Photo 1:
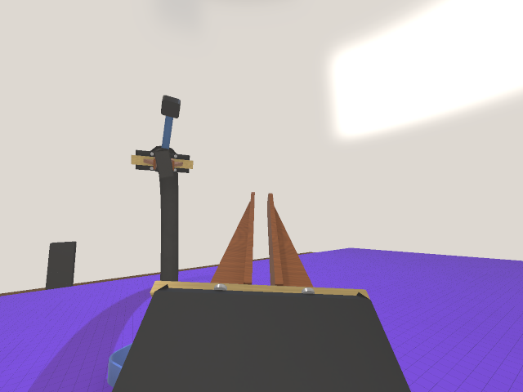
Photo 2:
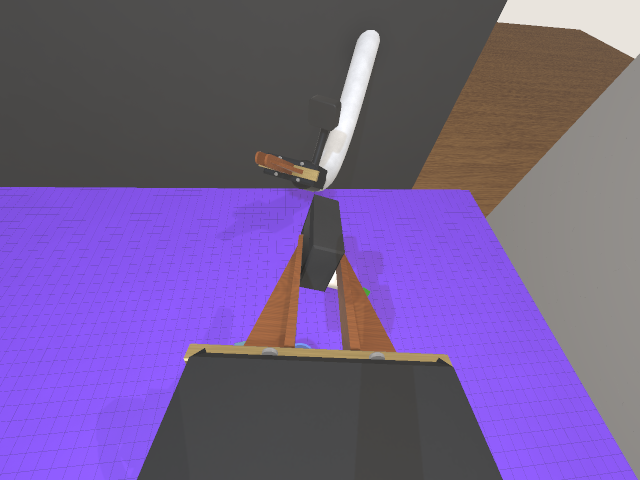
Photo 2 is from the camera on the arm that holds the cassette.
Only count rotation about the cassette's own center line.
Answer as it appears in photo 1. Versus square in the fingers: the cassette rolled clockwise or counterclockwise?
Counterclockwise

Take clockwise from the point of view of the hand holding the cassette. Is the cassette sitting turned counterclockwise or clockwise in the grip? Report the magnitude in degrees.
Clockwise, 13 degrees

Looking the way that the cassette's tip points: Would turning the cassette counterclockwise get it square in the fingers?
Yes

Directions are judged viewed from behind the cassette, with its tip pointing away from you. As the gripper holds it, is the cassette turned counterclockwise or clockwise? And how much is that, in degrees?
Clockwise, 13 degrees
